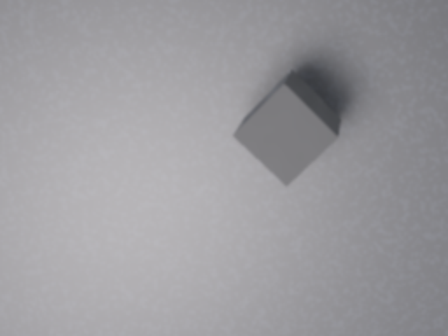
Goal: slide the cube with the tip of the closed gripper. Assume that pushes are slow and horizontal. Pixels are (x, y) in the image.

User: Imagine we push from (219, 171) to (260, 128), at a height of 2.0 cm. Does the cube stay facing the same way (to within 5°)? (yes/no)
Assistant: no
